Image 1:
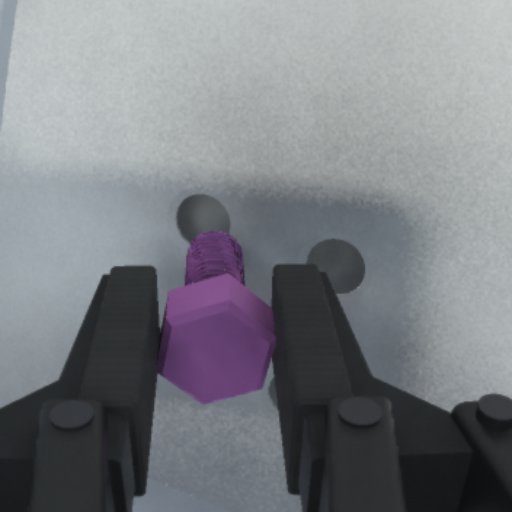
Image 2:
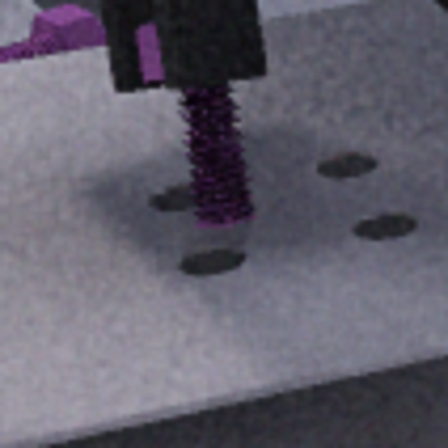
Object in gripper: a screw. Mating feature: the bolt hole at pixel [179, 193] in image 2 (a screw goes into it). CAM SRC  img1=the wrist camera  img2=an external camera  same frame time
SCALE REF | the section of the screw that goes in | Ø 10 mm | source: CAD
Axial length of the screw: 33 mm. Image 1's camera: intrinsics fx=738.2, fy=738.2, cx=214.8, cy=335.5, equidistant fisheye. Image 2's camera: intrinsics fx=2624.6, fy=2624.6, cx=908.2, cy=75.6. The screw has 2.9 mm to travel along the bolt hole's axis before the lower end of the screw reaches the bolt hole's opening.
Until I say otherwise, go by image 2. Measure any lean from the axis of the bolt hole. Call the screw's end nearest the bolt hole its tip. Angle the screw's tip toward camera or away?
away
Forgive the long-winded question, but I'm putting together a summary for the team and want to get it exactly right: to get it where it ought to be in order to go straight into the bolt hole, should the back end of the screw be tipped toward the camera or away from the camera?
Toward
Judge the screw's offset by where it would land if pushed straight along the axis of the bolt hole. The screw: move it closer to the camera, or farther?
Farther
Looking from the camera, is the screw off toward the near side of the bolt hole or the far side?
Near side
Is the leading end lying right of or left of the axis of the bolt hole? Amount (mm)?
6.6 mm right
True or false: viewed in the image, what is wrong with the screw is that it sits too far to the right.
True
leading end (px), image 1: (214, 254)
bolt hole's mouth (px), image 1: (334, 269)
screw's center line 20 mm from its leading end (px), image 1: (215, 312)
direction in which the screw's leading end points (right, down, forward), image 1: [-0.01, -0.53, 0.85]
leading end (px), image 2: (226, 223)
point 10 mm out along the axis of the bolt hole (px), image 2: (172, 138)
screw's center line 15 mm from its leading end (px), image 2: (211, 129)
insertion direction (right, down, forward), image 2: [0.01, 0.92, 0.39]
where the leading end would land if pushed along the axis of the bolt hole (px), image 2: (228, 240)
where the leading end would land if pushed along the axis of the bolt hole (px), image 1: (219, 249)
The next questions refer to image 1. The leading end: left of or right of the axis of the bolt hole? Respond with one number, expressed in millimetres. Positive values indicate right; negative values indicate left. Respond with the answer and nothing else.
-21.0
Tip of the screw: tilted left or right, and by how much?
Left by 19°
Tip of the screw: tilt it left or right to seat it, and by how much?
Right by 19°
